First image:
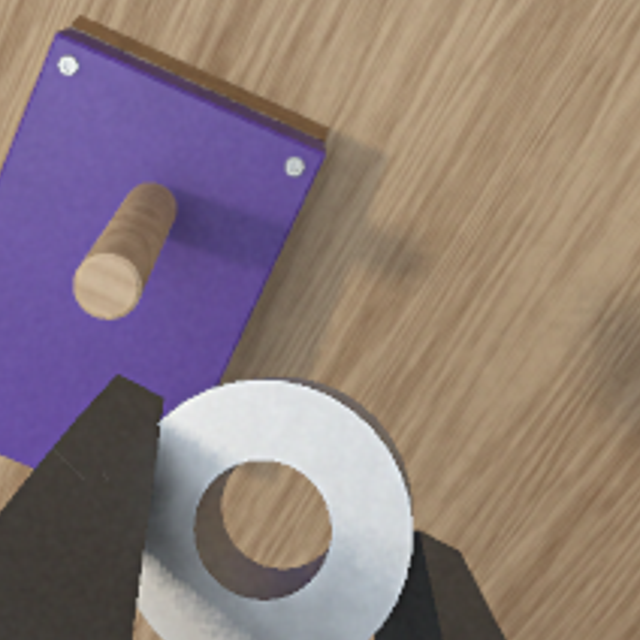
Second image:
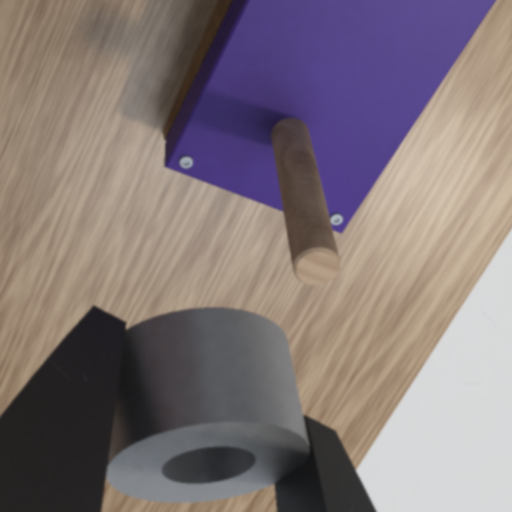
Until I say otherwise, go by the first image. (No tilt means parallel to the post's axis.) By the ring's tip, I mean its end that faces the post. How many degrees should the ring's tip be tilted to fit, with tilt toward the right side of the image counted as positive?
-10°

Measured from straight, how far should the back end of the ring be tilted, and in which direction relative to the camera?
16°, away from the camera

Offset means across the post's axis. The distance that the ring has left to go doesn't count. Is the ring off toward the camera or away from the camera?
away from the camera

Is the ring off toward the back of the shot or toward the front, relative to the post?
Toward the back

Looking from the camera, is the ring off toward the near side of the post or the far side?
Far side

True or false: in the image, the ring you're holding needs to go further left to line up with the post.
True
